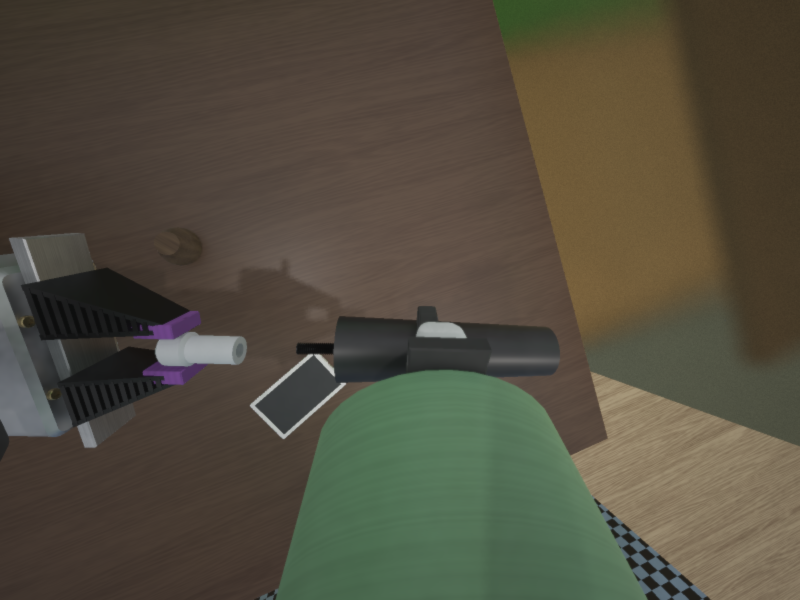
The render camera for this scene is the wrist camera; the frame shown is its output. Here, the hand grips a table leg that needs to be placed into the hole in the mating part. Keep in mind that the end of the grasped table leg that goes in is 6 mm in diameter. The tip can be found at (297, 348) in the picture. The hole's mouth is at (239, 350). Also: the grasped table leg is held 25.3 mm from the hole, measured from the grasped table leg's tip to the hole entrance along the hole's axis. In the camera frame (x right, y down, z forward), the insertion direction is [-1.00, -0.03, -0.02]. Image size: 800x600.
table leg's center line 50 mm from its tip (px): (400, 349)
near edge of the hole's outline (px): (236, 350)
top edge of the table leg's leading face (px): (298, 342)
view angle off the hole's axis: 63°
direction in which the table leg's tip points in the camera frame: [-1.00, -0.02, -0.05]
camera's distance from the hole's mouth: 15.6 cm
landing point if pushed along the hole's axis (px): (244, 346)

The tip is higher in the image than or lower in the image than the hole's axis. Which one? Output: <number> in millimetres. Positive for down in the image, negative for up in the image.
-1.7

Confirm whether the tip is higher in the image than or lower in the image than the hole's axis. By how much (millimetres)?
higher, 1.7 mm

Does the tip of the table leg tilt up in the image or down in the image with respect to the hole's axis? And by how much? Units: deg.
down, 1°

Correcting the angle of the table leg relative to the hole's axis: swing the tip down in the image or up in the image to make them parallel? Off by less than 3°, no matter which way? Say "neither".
neither

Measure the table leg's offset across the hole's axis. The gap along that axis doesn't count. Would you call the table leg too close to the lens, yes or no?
No

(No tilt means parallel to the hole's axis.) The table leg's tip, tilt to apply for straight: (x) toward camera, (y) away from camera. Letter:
y

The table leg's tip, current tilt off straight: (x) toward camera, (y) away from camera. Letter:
x
